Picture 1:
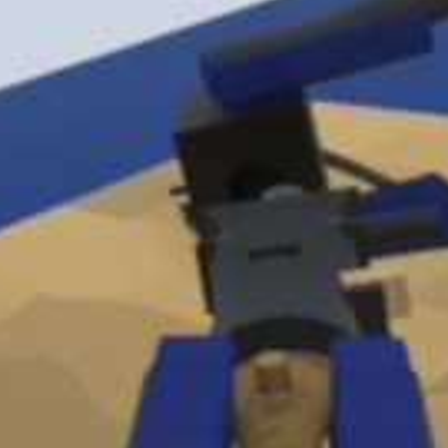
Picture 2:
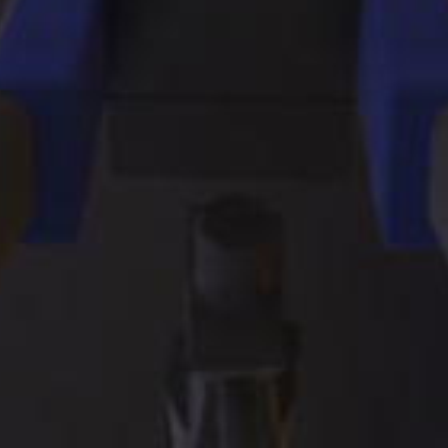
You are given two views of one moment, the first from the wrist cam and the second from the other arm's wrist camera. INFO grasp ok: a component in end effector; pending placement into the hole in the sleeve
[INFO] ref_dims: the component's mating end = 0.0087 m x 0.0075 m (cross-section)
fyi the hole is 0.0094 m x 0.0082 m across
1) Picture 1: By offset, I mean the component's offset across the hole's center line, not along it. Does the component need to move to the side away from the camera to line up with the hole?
Yes

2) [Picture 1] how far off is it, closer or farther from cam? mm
closer, 0.7 mm

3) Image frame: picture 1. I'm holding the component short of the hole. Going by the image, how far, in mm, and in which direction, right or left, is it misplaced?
4.2 mm, right

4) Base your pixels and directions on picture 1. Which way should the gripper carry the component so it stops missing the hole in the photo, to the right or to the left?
It should carry it to the left.
